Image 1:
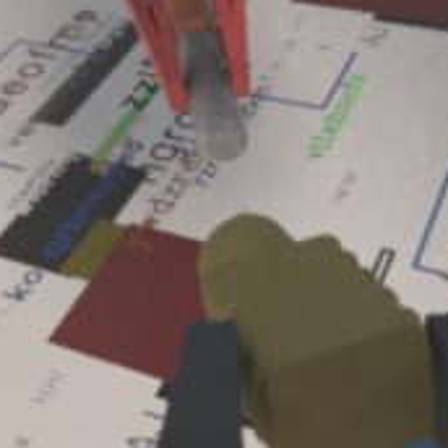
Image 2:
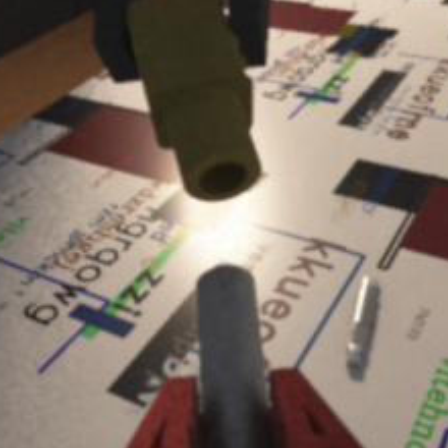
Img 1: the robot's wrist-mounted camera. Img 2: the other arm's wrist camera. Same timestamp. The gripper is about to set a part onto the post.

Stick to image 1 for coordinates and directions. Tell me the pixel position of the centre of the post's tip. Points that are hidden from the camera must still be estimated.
[223, 144]

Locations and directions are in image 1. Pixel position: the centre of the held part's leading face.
[245, 260]

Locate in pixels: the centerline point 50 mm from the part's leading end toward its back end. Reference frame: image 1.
[346, 393]

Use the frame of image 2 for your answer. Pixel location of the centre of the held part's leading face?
[223, 178]

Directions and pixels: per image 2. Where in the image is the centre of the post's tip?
[225, 276]

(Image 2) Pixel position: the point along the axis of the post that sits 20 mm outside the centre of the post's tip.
[219, 201]

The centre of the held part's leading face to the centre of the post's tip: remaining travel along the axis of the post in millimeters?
34.8 mm

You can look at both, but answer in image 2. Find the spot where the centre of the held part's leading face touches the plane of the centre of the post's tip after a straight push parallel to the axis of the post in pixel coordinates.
[233, 298]

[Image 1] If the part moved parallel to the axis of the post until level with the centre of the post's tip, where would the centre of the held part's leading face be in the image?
[223, 174]

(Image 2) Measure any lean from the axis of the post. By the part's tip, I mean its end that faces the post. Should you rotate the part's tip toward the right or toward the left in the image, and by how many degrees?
Toward the left, 10.1°

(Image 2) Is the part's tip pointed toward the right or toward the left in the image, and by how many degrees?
Toward the right, 10.1°

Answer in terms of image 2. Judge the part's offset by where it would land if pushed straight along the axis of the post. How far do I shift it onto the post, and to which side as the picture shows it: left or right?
1.3 mm to the left

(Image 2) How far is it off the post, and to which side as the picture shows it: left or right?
1.3 mm to the right

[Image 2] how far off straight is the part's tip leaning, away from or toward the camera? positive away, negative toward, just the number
+9.6°

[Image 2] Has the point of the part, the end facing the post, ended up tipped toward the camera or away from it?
Away from it

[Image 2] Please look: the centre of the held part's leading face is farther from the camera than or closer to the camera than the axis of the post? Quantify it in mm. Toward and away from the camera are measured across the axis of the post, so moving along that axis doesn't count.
farther, 7.8 mm

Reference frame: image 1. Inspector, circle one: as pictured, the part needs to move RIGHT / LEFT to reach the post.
Right
